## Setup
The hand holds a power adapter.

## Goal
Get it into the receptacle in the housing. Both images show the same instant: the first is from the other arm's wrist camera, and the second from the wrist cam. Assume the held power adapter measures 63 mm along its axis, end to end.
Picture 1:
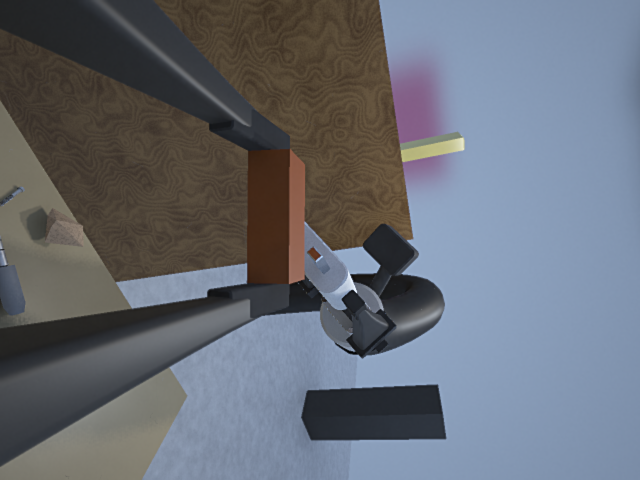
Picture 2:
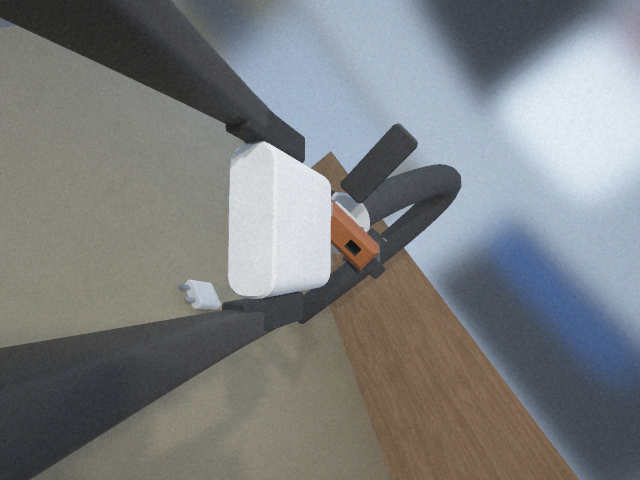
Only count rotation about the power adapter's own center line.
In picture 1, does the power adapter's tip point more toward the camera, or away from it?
Toward

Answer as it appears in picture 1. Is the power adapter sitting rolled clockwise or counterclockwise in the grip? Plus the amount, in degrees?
0°
